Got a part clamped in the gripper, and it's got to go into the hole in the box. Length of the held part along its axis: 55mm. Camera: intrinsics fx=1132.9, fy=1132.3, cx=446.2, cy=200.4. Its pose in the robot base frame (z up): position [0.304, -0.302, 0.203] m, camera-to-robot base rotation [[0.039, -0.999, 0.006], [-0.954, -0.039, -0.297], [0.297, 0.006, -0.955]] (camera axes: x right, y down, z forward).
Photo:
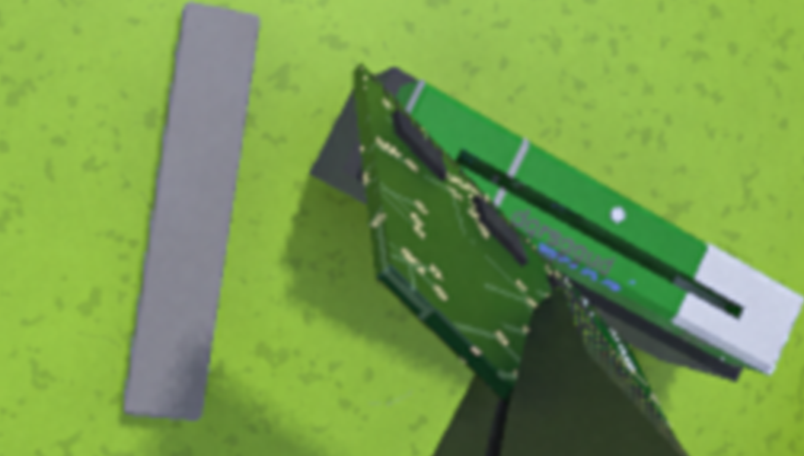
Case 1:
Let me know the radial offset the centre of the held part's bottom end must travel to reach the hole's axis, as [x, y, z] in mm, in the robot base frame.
[-2.6, -27.3, 0.0]
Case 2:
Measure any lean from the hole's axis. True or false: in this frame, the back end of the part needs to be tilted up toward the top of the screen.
True
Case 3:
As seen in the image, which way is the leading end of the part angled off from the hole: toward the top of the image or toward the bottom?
top
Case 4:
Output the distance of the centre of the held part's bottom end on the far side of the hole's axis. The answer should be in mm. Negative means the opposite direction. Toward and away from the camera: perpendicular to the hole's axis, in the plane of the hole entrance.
-27.4
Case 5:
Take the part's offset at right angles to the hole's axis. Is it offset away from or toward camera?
Toward
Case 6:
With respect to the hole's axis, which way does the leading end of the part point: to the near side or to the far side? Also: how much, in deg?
Far side, 9°
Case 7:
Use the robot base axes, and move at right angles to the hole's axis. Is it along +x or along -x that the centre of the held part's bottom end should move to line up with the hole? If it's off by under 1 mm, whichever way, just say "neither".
-x
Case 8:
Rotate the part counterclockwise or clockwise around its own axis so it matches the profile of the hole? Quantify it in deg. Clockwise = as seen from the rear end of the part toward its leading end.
Counterclockwise, 17°
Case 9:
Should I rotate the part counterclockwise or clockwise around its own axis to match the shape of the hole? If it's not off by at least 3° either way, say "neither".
Counterclockwise
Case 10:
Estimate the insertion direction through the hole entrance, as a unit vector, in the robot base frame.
[0.00, 0.00, -1.00]
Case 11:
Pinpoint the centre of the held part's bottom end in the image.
[500, 218]
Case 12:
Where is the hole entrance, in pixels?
[605, 237]
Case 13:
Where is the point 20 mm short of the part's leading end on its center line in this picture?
[528, 290]
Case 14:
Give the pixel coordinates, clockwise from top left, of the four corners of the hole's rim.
[461, 147], [745, 307], [739, 321], [453, 162]
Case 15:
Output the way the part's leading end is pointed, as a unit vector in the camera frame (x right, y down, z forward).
[-0.11, -0.39, 0.92]
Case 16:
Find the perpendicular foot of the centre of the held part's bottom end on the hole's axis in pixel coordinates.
[691, 245]
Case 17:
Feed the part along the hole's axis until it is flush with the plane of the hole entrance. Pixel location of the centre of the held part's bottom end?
[439, 214]
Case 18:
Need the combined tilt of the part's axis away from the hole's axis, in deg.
25°
